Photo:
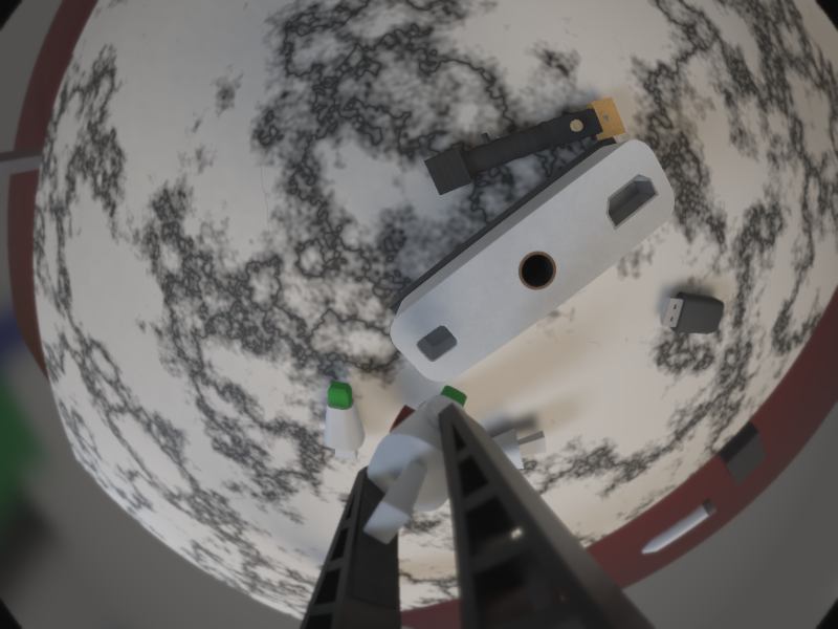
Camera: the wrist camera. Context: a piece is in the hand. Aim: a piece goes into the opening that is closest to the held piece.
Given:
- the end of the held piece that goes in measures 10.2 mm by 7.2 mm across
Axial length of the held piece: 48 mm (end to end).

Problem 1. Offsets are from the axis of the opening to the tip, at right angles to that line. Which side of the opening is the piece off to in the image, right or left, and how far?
Right, 5.2 mm

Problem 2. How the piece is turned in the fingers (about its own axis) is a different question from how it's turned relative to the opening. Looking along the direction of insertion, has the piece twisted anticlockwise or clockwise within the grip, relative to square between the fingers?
anticlockwise

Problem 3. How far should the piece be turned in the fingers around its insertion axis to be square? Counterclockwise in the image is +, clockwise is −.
-21°

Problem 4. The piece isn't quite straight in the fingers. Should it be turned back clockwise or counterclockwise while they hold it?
It should be turned back clockwise, 21 degrees.

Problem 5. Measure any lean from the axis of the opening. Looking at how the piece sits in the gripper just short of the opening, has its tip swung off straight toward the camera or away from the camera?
Its tip has swung 7° away from the camera.

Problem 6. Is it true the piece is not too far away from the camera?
No

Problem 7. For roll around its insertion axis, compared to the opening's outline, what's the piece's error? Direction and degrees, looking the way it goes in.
Counterclockwise 28°

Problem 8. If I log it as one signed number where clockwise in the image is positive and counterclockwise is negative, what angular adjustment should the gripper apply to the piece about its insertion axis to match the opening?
28°

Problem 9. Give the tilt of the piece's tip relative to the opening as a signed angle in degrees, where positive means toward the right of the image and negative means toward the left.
+14°

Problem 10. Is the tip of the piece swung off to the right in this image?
Yes.

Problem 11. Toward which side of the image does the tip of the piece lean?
Right
